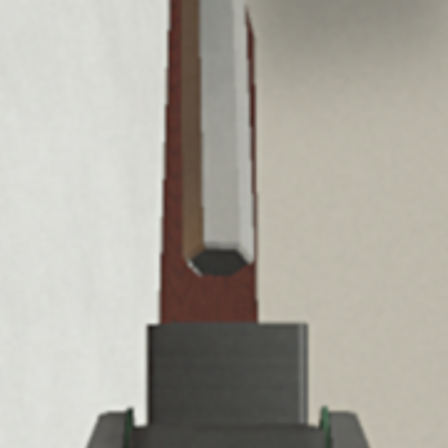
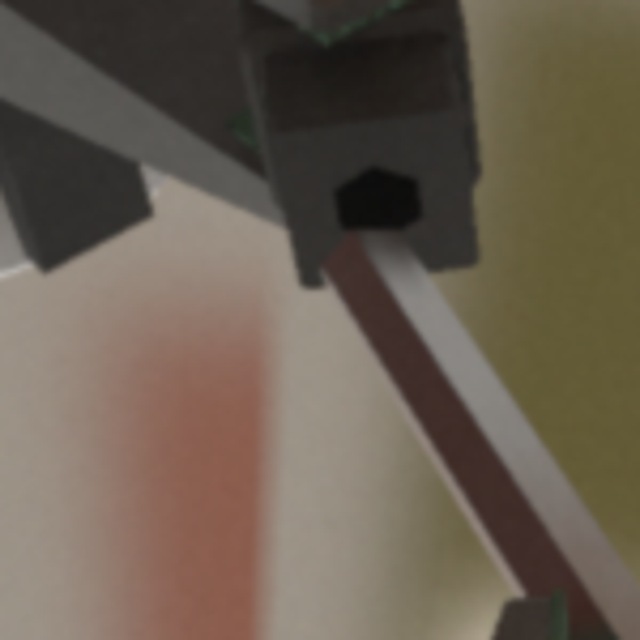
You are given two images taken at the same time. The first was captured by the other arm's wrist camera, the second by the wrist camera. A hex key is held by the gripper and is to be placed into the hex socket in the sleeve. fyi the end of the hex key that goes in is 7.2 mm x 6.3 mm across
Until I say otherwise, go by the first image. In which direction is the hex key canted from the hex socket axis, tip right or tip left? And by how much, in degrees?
1 degree right
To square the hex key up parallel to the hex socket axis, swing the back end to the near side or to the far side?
near side
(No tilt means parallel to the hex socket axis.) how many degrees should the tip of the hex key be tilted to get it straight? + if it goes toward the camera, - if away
-17°
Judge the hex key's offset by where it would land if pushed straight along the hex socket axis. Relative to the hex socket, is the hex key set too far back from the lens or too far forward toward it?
Too far forward toward the lens, 2 mm.
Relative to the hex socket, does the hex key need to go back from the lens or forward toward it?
Back from the lens, 2 mm.
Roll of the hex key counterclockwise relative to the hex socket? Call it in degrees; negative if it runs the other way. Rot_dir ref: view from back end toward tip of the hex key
+7
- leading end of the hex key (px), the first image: [219, 262]
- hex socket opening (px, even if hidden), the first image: [226, 334]
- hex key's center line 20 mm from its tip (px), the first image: [215, 100]
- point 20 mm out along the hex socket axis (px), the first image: [226, 142]
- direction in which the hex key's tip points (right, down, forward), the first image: [0.01, 0.93, -0.37]
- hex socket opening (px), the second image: [378, 204]
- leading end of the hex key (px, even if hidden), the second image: [362, 262]
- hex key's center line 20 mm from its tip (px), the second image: [476, 437]
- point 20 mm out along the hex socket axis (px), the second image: [406, 392]
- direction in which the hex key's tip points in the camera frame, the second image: [-0.46, -0.69, 0.56]
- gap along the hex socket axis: 7 mm
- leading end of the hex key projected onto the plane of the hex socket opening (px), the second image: [354, 199]
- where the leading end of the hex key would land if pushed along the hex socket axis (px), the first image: [219, 331]
